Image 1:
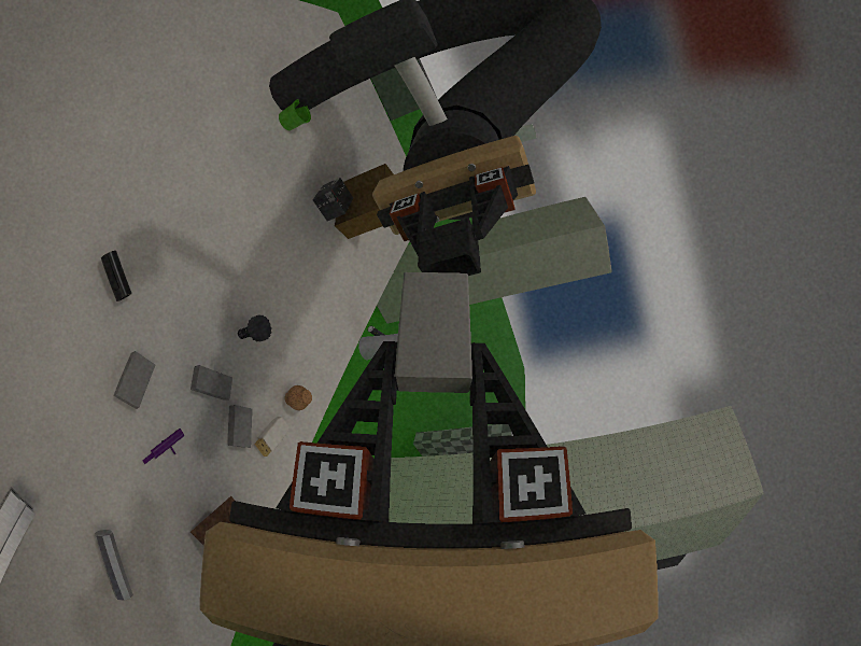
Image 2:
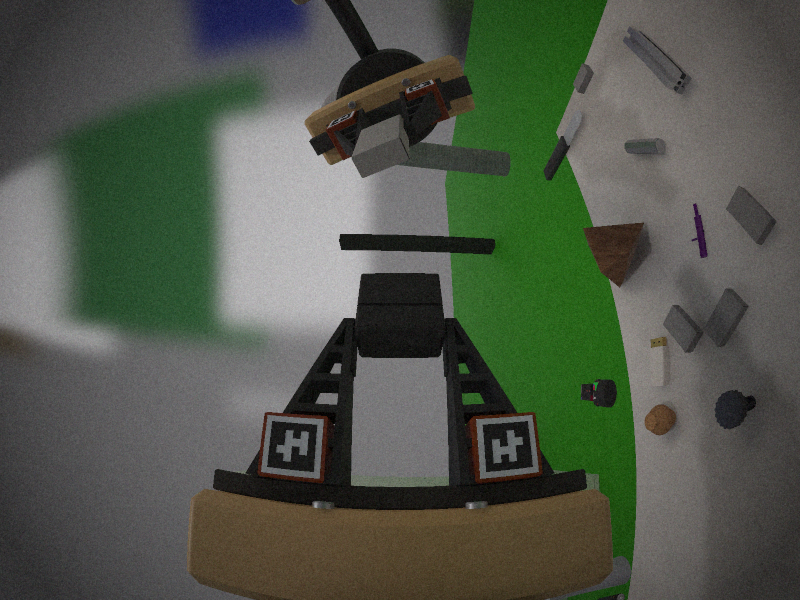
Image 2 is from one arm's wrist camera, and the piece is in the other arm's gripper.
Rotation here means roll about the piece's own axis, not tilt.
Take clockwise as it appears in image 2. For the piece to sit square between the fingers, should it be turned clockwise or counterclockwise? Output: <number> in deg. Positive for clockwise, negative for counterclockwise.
0
